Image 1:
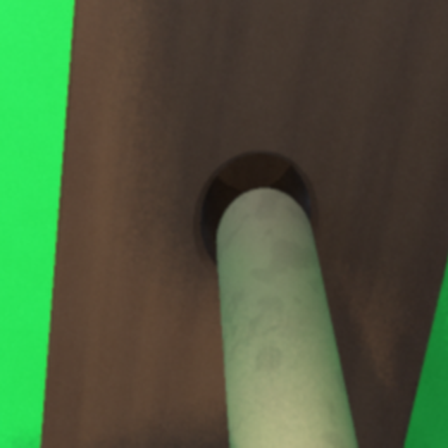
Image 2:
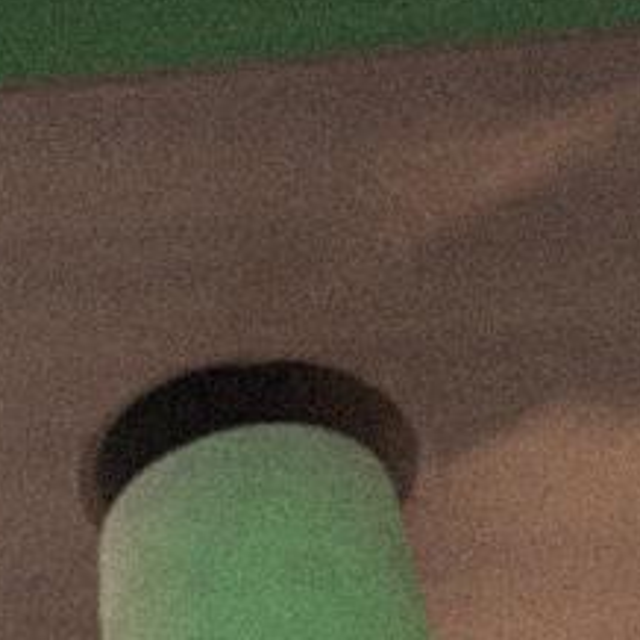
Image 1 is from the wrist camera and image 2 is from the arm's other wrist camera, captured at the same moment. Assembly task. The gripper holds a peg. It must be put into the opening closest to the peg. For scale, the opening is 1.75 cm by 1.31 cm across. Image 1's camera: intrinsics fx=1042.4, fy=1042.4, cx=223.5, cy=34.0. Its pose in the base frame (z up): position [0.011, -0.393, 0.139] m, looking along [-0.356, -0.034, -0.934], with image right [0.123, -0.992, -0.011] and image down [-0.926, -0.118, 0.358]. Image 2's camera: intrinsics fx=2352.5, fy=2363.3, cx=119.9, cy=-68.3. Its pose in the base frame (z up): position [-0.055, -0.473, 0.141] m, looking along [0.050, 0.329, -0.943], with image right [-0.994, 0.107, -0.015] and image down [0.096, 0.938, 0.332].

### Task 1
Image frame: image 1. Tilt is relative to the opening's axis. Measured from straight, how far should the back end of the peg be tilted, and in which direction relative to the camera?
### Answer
3.1°, toward the camera
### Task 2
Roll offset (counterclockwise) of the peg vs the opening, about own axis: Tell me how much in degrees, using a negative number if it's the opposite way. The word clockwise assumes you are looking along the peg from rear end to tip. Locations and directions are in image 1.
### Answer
12.1
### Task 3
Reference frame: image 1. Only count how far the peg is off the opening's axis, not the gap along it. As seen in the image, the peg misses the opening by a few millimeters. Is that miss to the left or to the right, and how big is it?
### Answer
To the right, 1.0 mm
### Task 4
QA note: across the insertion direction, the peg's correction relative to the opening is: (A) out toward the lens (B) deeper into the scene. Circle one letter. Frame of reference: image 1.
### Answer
B
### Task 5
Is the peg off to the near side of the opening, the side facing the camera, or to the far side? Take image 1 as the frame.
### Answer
near
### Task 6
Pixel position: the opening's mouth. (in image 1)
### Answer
(255, 222)
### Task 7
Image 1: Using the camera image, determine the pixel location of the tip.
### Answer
(264, 241)
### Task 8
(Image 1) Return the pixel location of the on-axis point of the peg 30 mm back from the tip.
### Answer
(292, 443)
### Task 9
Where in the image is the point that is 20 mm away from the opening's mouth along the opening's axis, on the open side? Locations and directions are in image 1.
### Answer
(259, 327)
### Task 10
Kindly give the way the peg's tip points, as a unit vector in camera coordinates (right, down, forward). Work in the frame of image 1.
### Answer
[-0.05, -0.41, 0.91]
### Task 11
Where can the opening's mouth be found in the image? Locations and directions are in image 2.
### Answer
(257, 475)
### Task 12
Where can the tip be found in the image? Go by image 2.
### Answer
(245, 517)
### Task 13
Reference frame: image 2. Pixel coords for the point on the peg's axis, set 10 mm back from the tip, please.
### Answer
(261, 625)
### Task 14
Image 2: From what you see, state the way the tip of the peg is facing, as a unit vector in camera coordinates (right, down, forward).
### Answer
[-0.02, -0.27, 0.96]
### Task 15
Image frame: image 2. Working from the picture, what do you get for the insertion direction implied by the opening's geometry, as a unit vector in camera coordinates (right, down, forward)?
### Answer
[0.02, -0.33, 0.94]
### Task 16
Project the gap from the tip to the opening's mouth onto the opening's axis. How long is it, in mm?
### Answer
5.1 mm
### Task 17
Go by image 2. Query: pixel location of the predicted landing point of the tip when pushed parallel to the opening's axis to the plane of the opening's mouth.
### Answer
(242, 463)
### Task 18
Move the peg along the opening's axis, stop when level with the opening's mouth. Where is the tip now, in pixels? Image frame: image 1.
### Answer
(263, 217)
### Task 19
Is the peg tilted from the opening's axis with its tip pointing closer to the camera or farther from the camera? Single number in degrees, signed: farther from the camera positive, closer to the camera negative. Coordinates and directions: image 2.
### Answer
3.6
